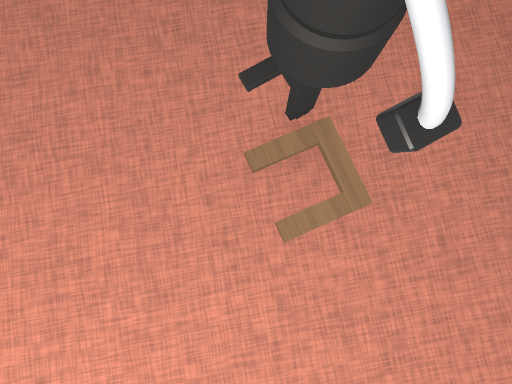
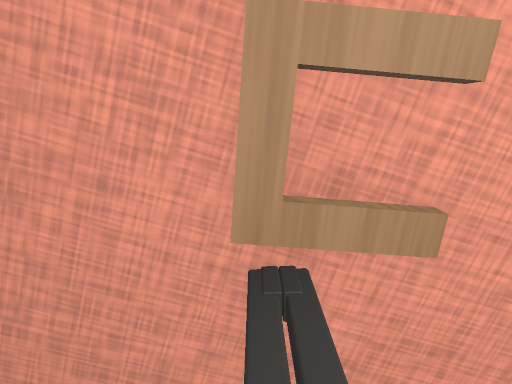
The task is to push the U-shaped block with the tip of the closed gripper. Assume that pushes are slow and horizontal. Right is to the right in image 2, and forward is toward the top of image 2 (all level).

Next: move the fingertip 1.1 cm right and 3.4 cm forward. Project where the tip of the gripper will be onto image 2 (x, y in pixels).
[303, 211]

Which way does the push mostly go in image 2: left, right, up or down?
up

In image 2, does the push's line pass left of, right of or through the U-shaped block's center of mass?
Through it

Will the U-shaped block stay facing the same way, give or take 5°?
Yes
